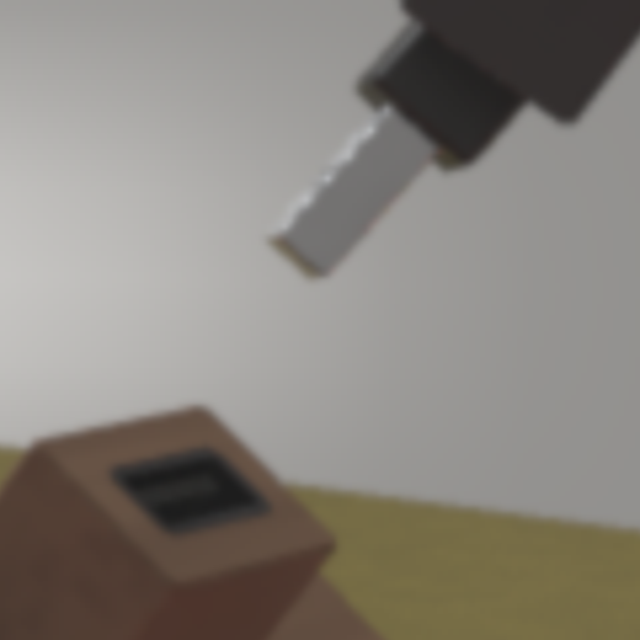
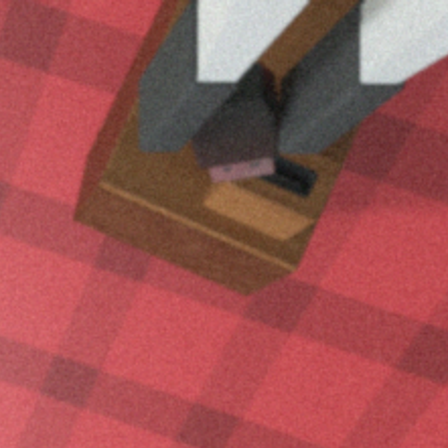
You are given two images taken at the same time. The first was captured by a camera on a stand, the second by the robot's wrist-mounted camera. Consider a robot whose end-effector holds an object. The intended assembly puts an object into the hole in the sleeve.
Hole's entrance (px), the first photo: [191, 490]
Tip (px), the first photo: [293, 259]
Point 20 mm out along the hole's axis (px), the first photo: [353, 271]
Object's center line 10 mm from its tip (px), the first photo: [389, 150]
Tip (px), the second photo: [243, 168]
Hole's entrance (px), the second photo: [284, 173]
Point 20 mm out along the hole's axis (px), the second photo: [329, 140]
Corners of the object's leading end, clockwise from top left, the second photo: [213, 163], [273, 153], [274, 173], [213, 183]
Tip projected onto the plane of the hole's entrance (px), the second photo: [221, 186]
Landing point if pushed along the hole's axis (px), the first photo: [199, 387]
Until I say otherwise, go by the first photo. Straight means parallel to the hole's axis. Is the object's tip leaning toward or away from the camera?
It's leaning toward the camera.
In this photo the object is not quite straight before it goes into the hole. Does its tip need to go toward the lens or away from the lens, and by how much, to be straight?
Away from the lens, 27°
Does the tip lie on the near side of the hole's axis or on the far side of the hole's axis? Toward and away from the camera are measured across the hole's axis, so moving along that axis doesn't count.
Far side
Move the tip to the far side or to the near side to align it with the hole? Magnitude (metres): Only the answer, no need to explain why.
Near side, 0.014 m
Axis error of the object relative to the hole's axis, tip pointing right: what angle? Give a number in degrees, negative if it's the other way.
-5
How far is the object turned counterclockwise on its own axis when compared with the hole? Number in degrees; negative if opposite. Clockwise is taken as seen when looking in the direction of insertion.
23
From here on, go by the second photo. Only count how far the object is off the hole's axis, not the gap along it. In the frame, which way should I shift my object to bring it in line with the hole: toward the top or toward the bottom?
top
